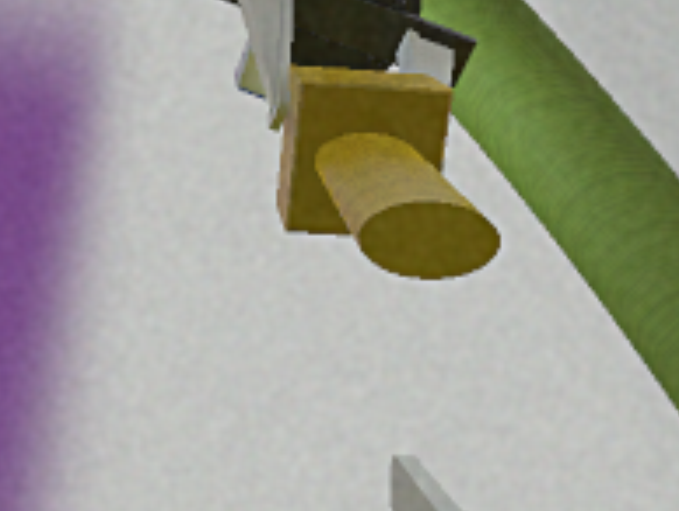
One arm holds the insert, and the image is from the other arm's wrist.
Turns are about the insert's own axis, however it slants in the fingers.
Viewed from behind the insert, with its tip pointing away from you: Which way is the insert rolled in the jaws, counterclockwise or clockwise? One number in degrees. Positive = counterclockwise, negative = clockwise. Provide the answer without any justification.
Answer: -16
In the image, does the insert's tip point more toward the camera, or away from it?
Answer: Toward
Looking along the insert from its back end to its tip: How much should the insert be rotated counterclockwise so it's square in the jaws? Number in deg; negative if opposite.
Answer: 16
